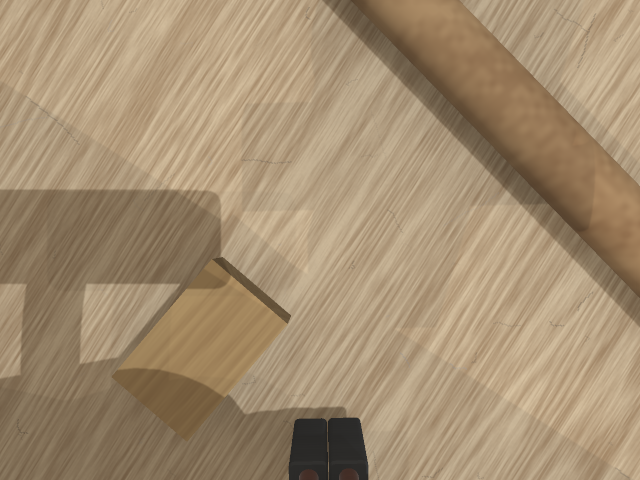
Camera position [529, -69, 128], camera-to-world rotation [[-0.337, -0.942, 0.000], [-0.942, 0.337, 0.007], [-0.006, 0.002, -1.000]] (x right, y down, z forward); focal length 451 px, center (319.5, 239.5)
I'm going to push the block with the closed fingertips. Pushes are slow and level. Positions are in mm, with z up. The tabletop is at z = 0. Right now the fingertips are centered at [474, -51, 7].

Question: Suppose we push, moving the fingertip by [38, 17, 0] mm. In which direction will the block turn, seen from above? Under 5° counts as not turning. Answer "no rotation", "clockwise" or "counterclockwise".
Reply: counterclockwise
